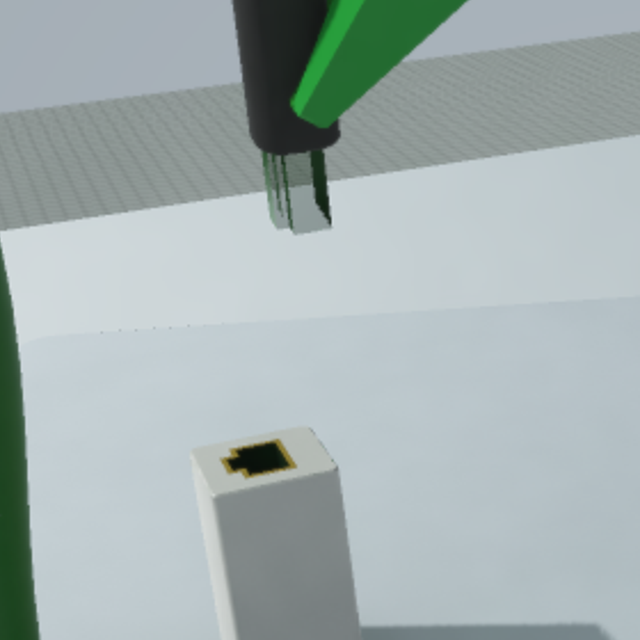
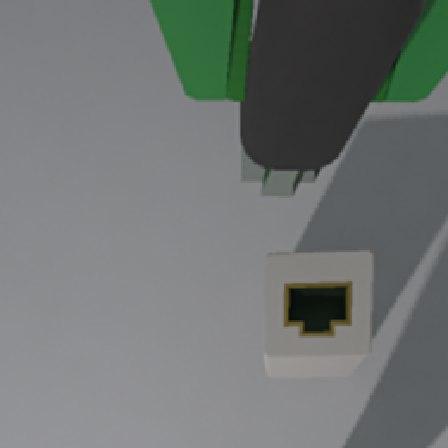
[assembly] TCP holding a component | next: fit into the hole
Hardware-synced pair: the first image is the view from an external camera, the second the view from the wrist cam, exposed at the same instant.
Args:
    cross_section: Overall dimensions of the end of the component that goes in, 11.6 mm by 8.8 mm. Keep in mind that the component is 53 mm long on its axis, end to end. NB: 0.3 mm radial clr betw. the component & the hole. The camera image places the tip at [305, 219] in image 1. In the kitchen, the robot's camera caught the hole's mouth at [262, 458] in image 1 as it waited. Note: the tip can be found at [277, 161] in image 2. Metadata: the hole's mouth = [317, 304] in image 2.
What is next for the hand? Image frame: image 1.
Tilt the component's tail end 8° away from the camera, pivoting on its tip. Shift the component 13 mm left and 11 mm towards the camera. Then slide it straight in.

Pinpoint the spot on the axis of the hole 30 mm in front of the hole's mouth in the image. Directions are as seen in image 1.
[237, 296]

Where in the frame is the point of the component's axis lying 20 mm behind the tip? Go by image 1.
[292, 109]

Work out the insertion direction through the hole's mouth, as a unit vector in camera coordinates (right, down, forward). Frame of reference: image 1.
[0.05, 0.91, 0.41]

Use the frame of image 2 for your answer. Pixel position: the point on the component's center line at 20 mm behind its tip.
[299, 101]

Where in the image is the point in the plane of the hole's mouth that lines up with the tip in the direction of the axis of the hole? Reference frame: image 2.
[279, 234]

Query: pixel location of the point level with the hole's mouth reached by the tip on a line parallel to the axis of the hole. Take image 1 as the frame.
[332, 425]
